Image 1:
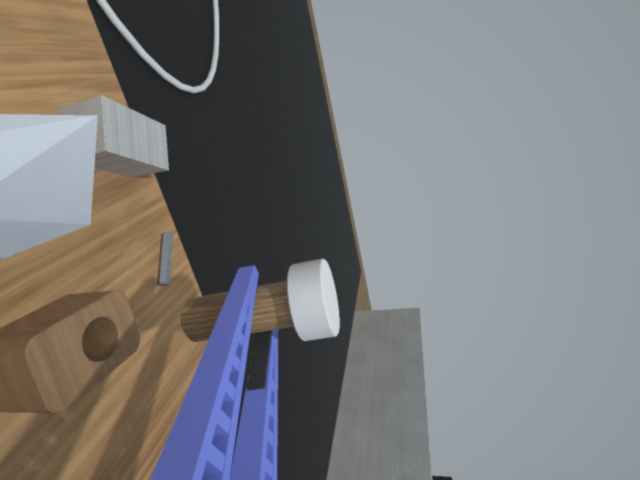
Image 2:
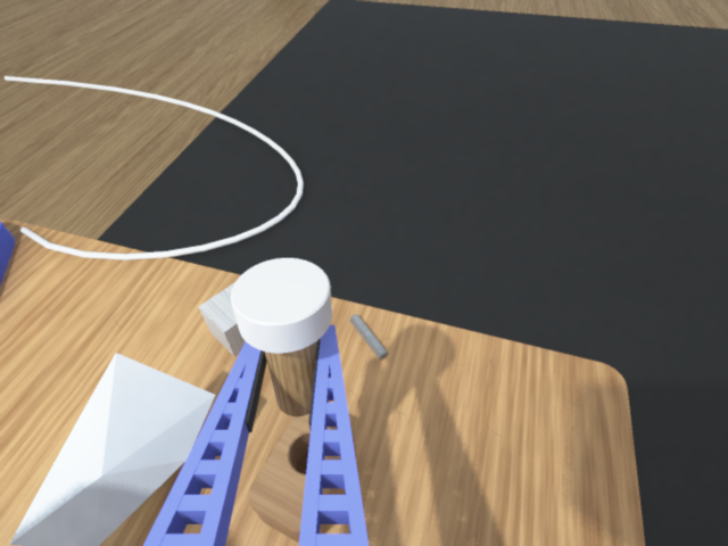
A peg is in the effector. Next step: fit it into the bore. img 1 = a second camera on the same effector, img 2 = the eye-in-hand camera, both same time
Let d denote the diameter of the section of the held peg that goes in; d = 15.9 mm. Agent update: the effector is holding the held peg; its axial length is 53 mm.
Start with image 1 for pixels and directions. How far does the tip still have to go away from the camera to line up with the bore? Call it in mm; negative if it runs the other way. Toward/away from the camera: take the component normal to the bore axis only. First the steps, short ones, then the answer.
Image 1: tip at [190, 320], bore at [102, 339]
Image 2: tip at [300, 398], bore at [309, 452]
Let g be the gap along the axis, d the offset away from image 1's camera, and s the offset downward in image 1
s ≈ -5.1 mm
In image 1 it looks 27.3 mm out along the axis: 0.7 g + 0.72 d + 0.02 s = 27.3
In image 2 it looks 1.9 mm across the axis (right is positive): 0.96 d + 0.27 s = 1.9
Solving: g = 35.6 mm, d = 3.4 mm
Answer: -3.4
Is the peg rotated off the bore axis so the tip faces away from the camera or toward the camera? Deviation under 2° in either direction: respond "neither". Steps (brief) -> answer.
If it were straight, the peg would be seen about 55° from end-on
It's seen about 60° from end-on
Its back end leans 60 - 55 = 5° away from the camera, so its tip points toward the camera
Answer: Toward
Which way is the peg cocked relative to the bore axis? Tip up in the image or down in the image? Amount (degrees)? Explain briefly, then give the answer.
Tip at [190, 320]
50 mm back along its center line: [323, 297]
If it were straight, that would be at [322, 313]
The difference has a component of 15.6 px up in the image
At about 3.02 px/mm, that's 15.6 / 3.02 = 5.2 mm
Its back end leans asin(5.2 / 50) = 6° that way, so its tip points down in the image
Answer: Down, 6°
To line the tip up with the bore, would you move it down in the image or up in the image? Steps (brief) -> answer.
Tip at [190, 320], bore at [102, 339]
Gap along the axis ≈ 35.7 mm
Pushed straight in, it lands at [110, 325]
Its miss has a component of 13.6 px up in the image
Scale that way ≈ 2.69 px/mm
Offset = 13.6 / 2.69 = 5.1 mm
Answer: Down
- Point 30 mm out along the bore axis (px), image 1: [170, 335]
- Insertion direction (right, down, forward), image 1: [-0.96, 0.11, 0.26]
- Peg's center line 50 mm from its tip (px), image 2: [282, 295]
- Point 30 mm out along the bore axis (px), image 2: [300, 422]
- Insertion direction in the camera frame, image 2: [0.00, 0.67, 0.75]
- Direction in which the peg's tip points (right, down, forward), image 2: [0.00, 0.76, 0.65]
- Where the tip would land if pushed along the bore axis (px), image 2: [310, 437]
